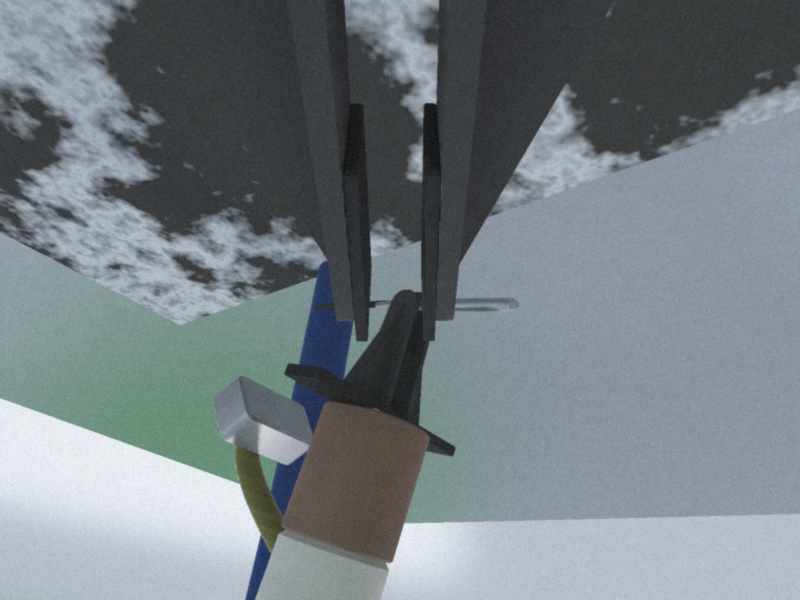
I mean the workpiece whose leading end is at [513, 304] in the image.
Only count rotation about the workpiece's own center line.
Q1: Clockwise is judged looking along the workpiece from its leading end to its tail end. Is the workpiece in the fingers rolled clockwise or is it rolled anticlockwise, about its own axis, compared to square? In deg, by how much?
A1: 31° anticlockwise
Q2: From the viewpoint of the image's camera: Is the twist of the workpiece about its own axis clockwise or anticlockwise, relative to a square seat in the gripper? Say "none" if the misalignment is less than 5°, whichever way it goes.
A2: anticlockwise
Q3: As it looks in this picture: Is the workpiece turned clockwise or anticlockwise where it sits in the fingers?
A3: anticlockwise
